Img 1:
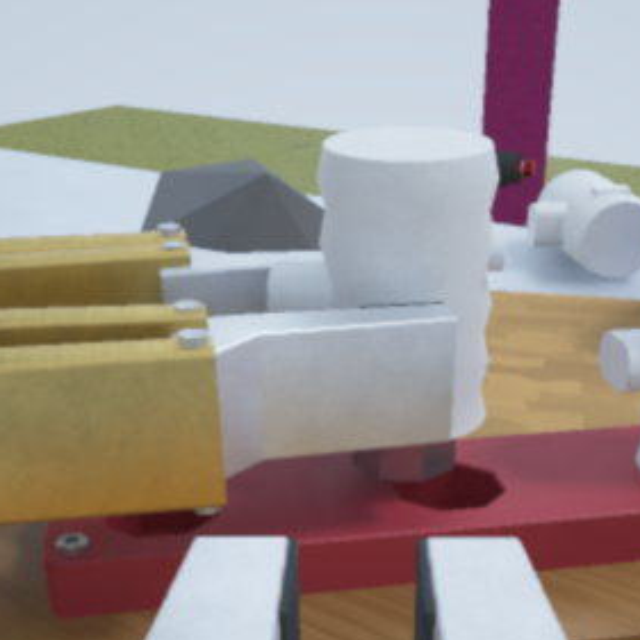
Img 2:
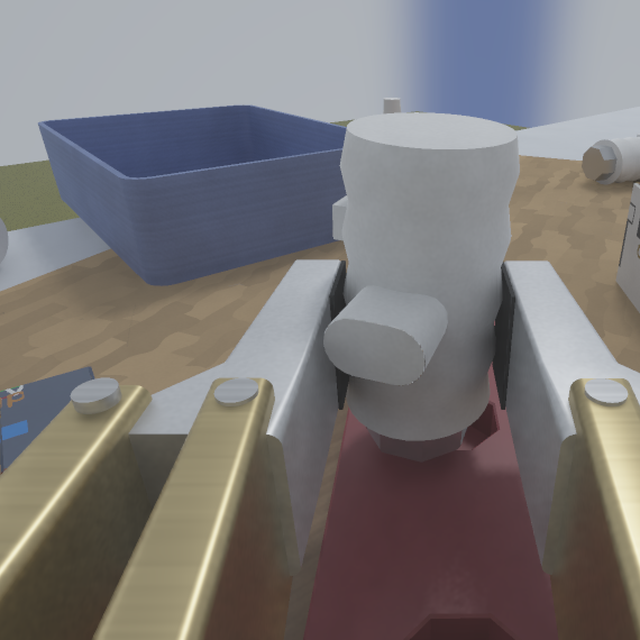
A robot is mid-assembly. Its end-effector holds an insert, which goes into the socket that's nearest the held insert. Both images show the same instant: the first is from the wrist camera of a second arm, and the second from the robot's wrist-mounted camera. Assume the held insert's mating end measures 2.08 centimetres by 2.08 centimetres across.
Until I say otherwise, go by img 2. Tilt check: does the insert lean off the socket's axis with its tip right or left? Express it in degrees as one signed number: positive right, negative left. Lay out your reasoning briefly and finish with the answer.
Tip at [416, 425]
50 mm back along its center line: [429, 192]
If it were straight, that would be at [416, 190]
The difference has a component of 13.6 px right
At about 5.99 px/mm, that's 13.6 / 5.99 = 2.3 mm
Its top leans asin(2.3 / 50) = 3° that way, so its tip points left
Final answer: -3

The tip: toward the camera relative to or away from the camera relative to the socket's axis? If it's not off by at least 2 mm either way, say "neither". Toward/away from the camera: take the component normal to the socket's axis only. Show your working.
Img 2: tip at [416, 425], socket at [448, 415]
Img 1: tip at [404, 458], socket at [447, 485]
Let g be the gap along the axis, d the offset away from img 2's camera, and s the offset to the right in img 2
s ≈ -6.8 mm
In img 2 it looks -2.2 mm out along the axis: 0.78 g + 0.62 d + 0.02 s = -2.2
In img 1 it looks -9.1 mm across the axis (right is positive): 0.97 d + 0.25 s = -9.1
Solving: g = 3.4 mm, d = -7.6 mm
Final answer: toward

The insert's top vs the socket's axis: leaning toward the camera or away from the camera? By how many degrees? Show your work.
If it were straight, the insert would be seen about 50° from end-on
It's seen about 49° from end-on
Its top leans 50 - 49 = 1° toward the camera, so its tip points away from the camera
Final answer: 1° toward

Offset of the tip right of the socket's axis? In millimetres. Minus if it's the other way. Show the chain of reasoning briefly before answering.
Tip at [416, 425], socket at [448, 415]
Gap along the axis ≈ 3.5 mm
Pushed straight in, it lands at [416, 438]
Its miss has a component of 30.8 px left
Scale that way ≈ 4.55 px/mm
Offset = 30.8 / 4.55 = 6.8 mm
Final answer: -6.8

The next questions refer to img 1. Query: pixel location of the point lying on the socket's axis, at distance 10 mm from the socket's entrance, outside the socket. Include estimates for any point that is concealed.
[450, 439]

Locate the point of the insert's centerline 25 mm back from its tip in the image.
[405, 340]

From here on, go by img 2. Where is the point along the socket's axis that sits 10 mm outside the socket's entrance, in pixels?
[449, 379]

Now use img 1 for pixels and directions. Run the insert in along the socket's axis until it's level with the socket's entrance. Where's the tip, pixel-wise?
[404, 473]
